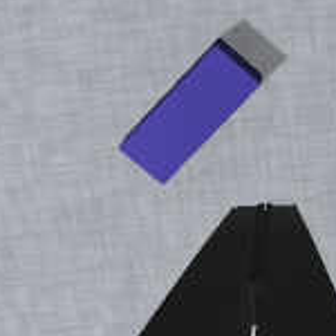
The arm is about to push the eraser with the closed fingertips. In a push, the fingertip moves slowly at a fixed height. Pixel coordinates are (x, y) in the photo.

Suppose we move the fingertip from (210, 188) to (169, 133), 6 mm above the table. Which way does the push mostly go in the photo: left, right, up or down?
up

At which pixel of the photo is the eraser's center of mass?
(191, 111)

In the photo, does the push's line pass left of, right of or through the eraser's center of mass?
Left of it

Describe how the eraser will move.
It slides, and turns clockwise by about 30° (seen from above).
